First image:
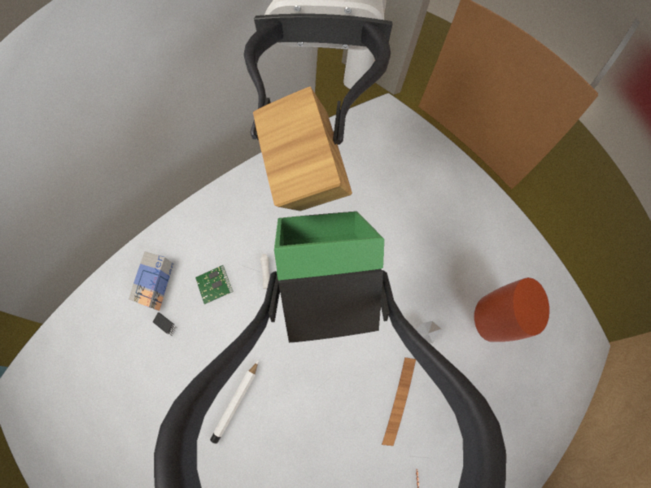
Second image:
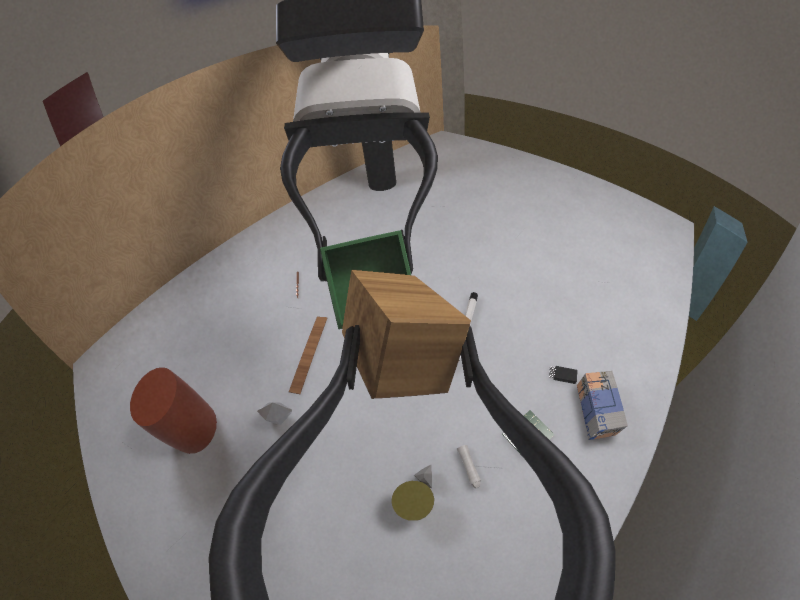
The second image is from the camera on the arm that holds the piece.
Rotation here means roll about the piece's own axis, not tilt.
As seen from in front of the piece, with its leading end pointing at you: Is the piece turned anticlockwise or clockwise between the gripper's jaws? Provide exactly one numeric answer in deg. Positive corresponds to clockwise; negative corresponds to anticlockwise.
-14
